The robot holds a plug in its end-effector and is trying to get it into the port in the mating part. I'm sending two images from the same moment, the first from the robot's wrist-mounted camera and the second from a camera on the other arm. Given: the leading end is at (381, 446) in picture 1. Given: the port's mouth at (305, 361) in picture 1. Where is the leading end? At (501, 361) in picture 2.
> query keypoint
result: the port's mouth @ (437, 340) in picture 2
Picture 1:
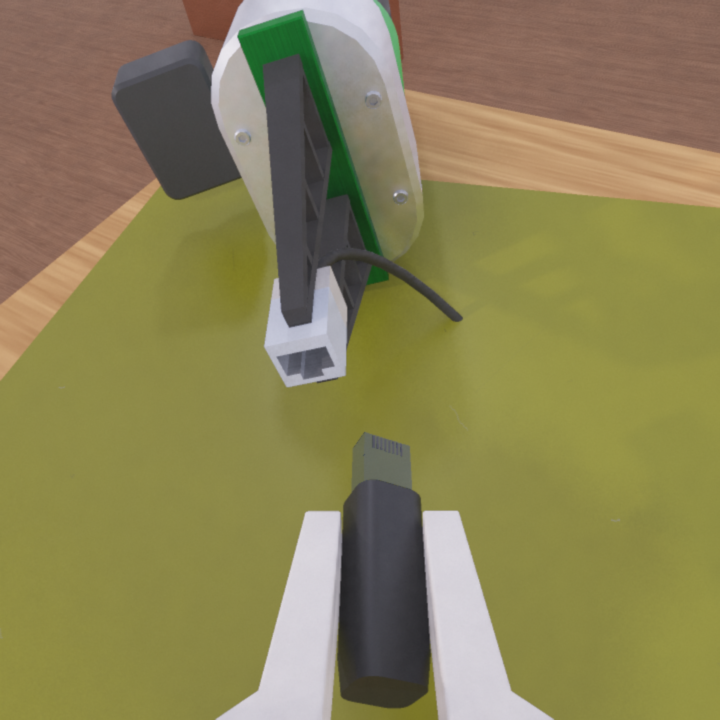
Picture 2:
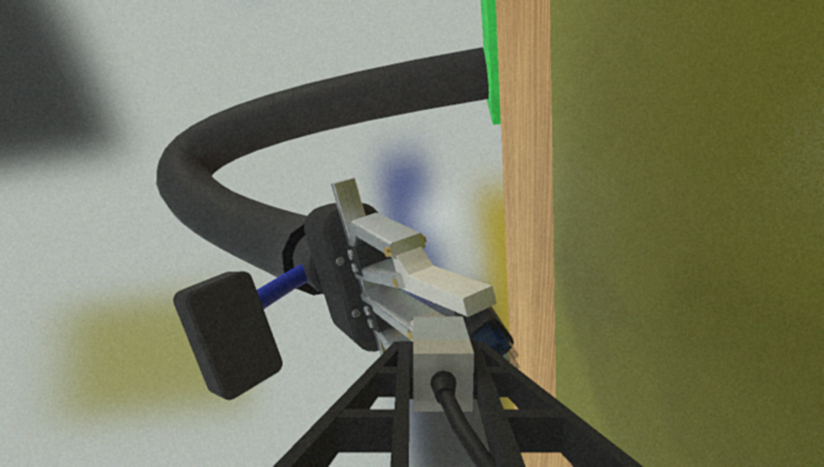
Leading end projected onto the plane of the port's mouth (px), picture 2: (508, 379)
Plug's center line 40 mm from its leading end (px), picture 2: (476, 316)
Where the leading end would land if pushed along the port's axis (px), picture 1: (380, 408)
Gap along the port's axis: 11.4 mm
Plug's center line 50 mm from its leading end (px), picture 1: (383, 667)
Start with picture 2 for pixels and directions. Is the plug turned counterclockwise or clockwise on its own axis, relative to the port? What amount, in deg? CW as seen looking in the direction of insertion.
Clockwise, 41 deg
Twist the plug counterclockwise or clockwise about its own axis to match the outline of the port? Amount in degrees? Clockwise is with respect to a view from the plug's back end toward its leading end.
Counterclockwise, 41 deg
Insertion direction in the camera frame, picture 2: [0.00, 0.18, -0.98]
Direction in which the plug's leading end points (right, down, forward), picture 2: [0.05, 0.18, -0.98]
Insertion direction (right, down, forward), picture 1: [0.00, -0.71, 0.70]
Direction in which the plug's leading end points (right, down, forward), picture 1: [0.01, -0.68, 0.73]
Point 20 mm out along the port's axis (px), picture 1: (300, 431)
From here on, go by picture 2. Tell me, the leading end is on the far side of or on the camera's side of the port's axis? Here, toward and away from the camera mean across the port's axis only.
Far side
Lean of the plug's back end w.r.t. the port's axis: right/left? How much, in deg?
Left, 3 deg
